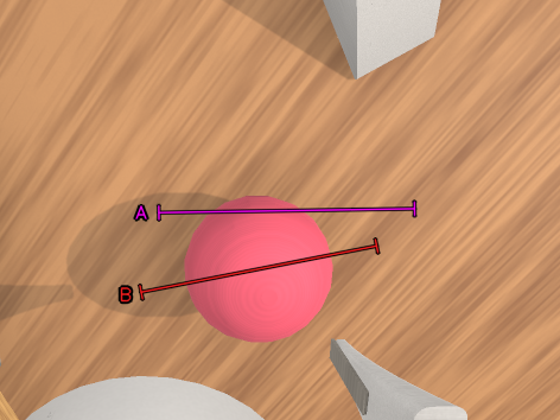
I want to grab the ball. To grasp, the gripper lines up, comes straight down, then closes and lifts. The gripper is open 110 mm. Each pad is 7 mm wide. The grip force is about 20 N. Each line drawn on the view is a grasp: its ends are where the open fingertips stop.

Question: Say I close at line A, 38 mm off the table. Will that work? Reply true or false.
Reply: false
